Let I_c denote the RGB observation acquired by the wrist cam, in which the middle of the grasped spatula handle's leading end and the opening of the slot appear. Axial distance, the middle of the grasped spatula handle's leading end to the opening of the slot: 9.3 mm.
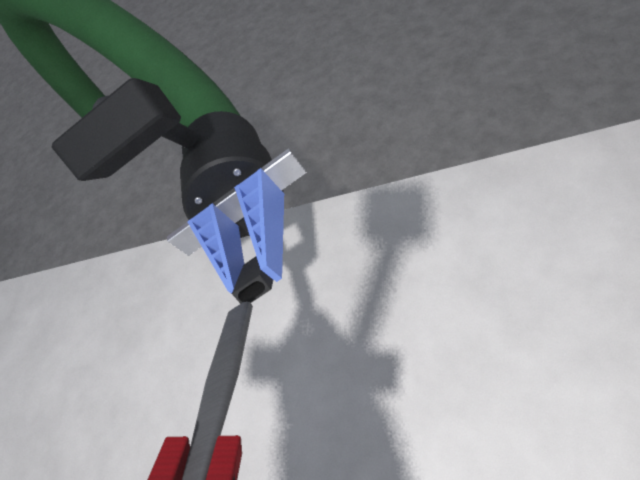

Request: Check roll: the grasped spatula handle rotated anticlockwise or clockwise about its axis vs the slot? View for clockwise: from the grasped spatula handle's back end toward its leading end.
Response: clockwise
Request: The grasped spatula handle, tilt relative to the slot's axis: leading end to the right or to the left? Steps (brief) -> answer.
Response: Leading end at [241, 307]
50 mm back along its center line: [225, 365]
If it were straight, that would be at [221, 366]
The difference has a component of 3.8 px to the right
At about 2.49 px/mm, that's 3.8 / 2.49 = 1.5 mm
Its back end leans asin(1.5 / 50) = 2° that way, so its leading end points to the left
So: left
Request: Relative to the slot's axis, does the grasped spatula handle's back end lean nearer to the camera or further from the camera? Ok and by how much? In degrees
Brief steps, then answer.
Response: If it were straight, the grasped spatula handle would be seen about 30° from end-on
It's seen about 29° from end-on
Its back end leans 30 - 29 = 1° nearer to the camera, so its leading end points further from the camera
So: nearer, 1°
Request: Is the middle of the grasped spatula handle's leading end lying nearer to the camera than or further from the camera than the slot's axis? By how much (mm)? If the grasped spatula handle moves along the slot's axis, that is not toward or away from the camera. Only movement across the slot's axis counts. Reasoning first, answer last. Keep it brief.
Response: Leading end at [241, 307], slot at [251, 291]
Gap along the axis ≈ 9.3 mm
Pushed straight in, it lands at [243, 298]
Its miss has a component of 8.9 px further from the camera
Scale that way ≈ 1.64 px/mm
Offset = 8.9 / 1.64 = 5.4 mm
So: further, 5.4 mm
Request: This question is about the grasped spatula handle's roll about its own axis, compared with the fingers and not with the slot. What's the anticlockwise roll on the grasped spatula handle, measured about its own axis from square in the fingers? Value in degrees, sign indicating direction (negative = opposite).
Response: +31
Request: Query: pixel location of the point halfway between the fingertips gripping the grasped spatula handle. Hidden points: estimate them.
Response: [204, 445]
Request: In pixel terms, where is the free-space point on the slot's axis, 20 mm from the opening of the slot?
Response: [245, 309]
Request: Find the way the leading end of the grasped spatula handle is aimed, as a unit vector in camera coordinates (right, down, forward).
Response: [-0.06, -0.31, 0.95]
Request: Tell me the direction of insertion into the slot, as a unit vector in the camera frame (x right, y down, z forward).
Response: [-0.03, -0.32, 0.95]
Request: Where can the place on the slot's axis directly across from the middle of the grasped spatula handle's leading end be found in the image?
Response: [249, 299]
